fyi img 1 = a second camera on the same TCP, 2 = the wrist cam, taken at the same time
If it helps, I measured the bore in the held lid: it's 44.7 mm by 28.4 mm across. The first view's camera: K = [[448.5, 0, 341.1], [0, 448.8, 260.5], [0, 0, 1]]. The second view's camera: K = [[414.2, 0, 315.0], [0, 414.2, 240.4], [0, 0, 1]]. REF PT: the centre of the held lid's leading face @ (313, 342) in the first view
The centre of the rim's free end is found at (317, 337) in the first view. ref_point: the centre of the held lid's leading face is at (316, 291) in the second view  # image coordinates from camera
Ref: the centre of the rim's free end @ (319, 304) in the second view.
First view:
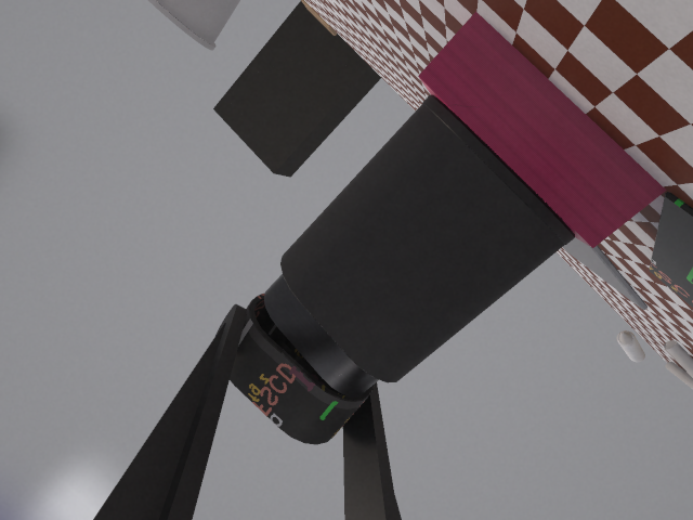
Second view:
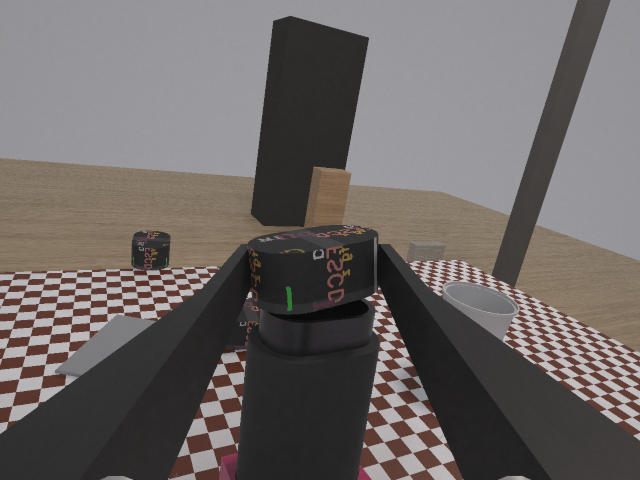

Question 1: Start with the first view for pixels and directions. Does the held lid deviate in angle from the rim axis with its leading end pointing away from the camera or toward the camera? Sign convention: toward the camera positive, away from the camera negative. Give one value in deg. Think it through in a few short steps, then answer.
Leading end at (313, 342)
20 mm back along its center line: (283, 382)
If it were straight, that would be at (275, 377)
The difference has a component of 1.9 px away from the camera
At about 1.78 px/mm, that's 1.9 / 1.78 = 1.1 mm
Its back end leans asin(1.1 / 20) = 3° that way, so its leading end points toward the camera
Answer: 3
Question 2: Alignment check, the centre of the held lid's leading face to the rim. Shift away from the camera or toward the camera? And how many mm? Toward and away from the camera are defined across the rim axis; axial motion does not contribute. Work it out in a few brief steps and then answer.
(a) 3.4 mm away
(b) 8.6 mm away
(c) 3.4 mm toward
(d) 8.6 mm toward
The first view: leading end at (313, 342), rim at (317, 337)
The second view: leading end at (316, 291), rim at (319, 304)
Let g be the gap along the axis, d the offset away from the first view's camera, and s the offset downward in the first view
s ≈ 0.1 mm
In the first view it looks 1.8 mm out along the axis: 0.88 g - 0.48 d = 1.8
In the second view it looks 4.7 mm out along the axis: 0.93 g + 0.32 d - 0.18 s = 4.7
Solving: g = 3.9 mm, d = 3.4 mm
Answer: c
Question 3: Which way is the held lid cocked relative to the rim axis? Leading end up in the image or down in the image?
Up
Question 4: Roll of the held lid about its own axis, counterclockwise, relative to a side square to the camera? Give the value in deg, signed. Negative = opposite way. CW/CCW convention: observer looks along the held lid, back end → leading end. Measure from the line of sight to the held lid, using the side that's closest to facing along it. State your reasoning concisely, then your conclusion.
Across its leading end, its midline runs from (259, 294) to (371, 392)
Square to the camera, that would run from (254, 297) to (374, 387)
So it's rolled about 8° counterclockwise
Answer: 8
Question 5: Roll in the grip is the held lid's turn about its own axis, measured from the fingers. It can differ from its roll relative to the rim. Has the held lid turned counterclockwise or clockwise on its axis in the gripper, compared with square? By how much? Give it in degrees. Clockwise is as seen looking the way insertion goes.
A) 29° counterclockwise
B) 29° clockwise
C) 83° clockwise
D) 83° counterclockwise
A
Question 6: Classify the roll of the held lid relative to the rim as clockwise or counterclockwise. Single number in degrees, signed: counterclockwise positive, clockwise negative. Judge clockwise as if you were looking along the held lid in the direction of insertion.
1
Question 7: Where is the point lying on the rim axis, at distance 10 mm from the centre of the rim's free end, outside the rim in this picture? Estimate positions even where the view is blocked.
(297, 356)
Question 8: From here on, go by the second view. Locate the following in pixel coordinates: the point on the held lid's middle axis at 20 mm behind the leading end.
(314, 240)
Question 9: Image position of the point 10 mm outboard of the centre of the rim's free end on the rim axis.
(323, 279)
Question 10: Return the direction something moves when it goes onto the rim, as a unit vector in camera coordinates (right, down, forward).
[-0.12, 0.97, 0.22]
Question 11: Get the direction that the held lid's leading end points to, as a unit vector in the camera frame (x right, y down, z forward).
[0.04, 0.97, 0.24]
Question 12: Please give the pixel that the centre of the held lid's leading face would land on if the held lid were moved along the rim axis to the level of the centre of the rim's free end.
(315, 301)
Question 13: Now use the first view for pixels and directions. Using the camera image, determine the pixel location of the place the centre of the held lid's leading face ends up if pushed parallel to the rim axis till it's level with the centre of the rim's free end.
(321, 334)
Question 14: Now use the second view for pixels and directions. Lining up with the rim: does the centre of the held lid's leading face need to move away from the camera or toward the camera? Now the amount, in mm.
Toward, 2.9 mm
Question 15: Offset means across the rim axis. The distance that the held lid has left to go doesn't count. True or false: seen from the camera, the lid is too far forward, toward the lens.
False
